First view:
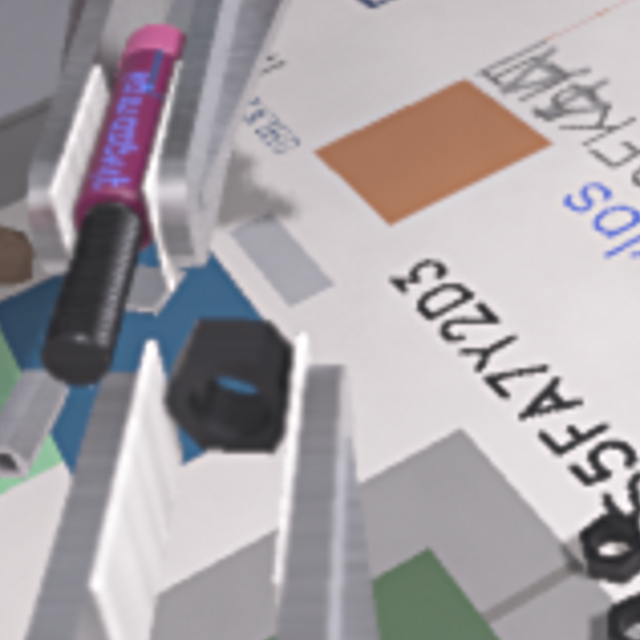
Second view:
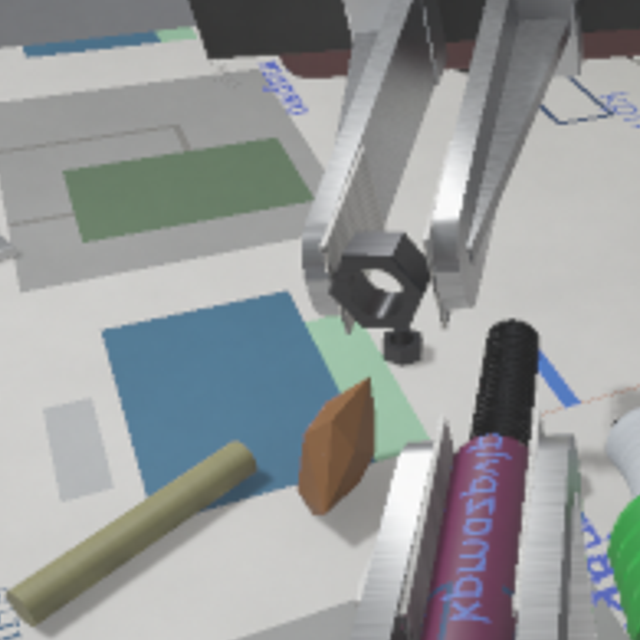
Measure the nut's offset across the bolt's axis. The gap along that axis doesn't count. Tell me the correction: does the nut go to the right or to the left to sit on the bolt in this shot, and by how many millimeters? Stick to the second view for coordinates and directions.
To the right, 20.6 millimeters

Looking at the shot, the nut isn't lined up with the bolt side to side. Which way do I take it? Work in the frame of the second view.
Right

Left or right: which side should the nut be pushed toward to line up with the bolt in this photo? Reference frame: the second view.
right

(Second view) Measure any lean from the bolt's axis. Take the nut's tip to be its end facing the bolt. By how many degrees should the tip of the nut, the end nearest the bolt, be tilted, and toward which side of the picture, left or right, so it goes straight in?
6° to the right

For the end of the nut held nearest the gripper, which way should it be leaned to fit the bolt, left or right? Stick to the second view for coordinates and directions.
left
